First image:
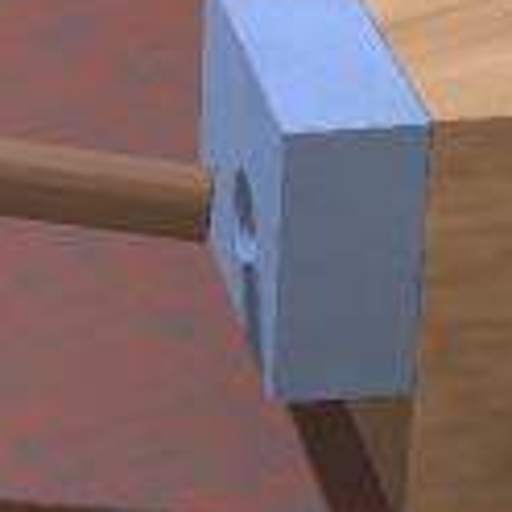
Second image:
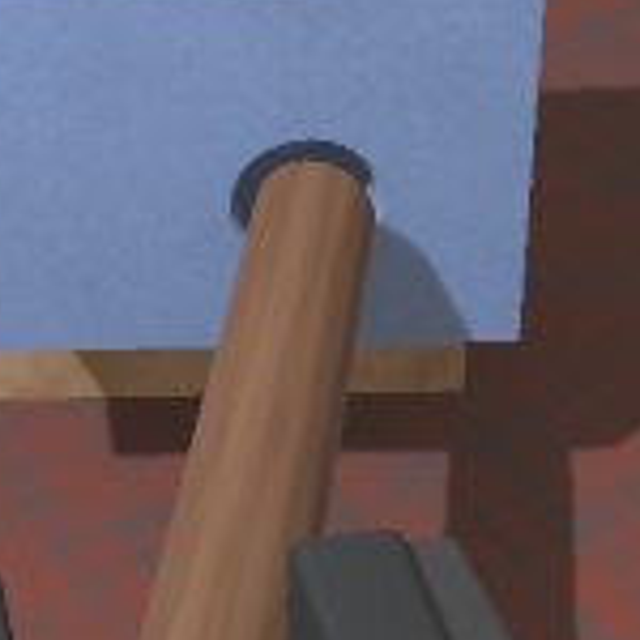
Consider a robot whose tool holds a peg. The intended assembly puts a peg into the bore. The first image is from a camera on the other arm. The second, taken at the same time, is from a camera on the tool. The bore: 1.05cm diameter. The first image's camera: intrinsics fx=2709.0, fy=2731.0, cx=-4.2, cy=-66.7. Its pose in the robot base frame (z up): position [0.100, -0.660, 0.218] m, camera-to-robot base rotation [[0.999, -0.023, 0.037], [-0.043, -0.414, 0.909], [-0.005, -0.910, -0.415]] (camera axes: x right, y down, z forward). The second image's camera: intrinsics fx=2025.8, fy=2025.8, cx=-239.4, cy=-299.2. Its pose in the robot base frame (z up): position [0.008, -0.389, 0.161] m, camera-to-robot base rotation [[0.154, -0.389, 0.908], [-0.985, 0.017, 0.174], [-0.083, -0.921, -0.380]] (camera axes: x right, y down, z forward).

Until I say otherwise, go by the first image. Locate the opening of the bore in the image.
[244, 219]

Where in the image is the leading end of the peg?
[211, 205]

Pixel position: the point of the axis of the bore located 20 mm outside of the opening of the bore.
[64, 232]

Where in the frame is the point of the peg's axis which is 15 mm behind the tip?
[76, 187]

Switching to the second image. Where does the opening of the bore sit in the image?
[307, 203]

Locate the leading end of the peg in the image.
[315, 211]

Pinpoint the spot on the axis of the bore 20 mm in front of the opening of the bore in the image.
[361, 391]

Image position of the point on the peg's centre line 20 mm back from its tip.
[278, 383]

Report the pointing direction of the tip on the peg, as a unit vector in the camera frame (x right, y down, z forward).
[0.36, -0.33, 0.88]

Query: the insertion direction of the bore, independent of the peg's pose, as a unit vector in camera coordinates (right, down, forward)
[0.07, -0.39, 0.92]

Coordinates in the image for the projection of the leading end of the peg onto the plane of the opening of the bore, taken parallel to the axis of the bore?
[306, 180]

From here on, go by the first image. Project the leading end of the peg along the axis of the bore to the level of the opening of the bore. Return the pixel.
[244, 203]

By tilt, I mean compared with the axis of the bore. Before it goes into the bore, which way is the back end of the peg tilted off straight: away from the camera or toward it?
The back end is tilted 12.7° away from the camera.

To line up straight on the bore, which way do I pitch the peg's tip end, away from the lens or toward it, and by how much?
Away from the lens, 12.7°

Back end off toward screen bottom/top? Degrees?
Toward screen top, 11.6°

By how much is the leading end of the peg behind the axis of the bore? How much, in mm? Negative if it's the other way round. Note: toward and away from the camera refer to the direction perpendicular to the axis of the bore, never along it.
-1.0

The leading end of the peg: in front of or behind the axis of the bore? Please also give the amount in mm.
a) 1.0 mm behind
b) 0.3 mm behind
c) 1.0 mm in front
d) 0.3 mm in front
c

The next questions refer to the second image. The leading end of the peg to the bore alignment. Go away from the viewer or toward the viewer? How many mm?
2.0 mm away
